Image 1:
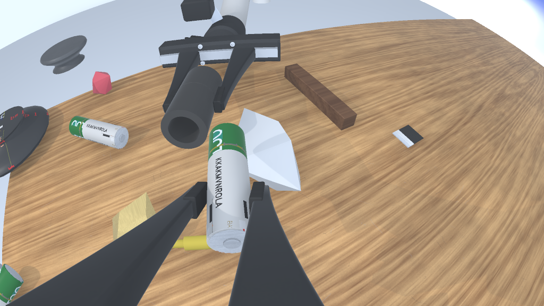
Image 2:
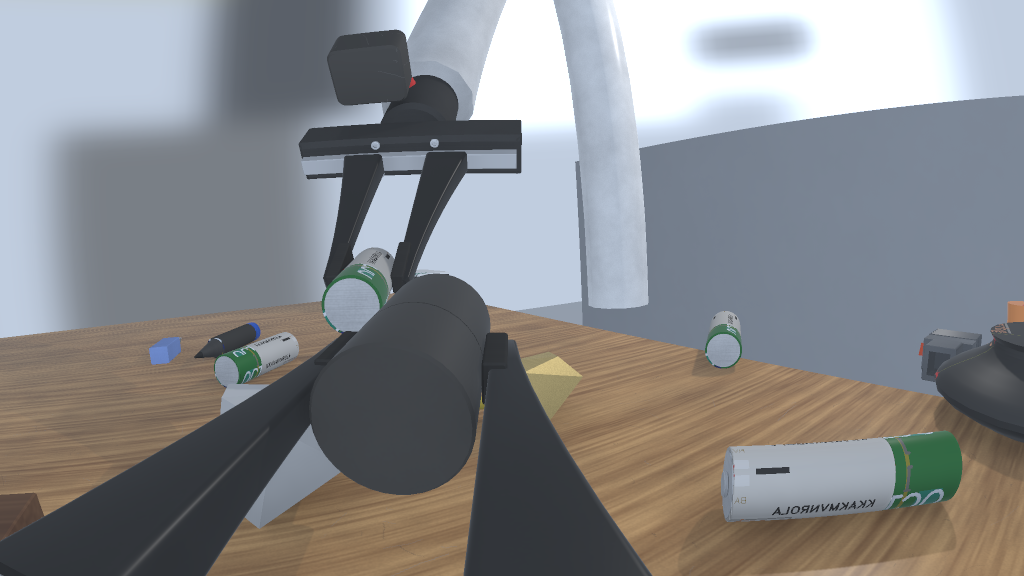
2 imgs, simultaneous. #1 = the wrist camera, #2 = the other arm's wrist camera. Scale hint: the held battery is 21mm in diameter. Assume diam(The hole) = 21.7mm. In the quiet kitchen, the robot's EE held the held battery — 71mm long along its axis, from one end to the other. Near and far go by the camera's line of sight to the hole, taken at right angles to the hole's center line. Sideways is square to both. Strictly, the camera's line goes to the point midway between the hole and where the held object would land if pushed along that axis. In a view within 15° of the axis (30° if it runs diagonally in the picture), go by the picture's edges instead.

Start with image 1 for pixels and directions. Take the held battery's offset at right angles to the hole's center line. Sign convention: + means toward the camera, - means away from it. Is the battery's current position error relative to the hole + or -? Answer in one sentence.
The error is +.

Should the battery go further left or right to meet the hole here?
left

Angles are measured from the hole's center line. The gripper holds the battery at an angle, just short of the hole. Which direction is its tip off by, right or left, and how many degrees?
Left, 8 degrees

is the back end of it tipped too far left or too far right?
right

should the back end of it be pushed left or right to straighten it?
left

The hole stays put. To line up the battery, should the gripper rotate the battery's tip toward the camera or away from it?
Rotate the tip 4° toward the camera.

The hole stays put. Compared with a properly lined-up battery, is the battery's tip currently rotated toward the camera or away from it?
The tip is rotated 4° away from the camera.

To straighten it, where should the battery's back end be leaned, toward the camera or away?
It should be leaned away from the camera.
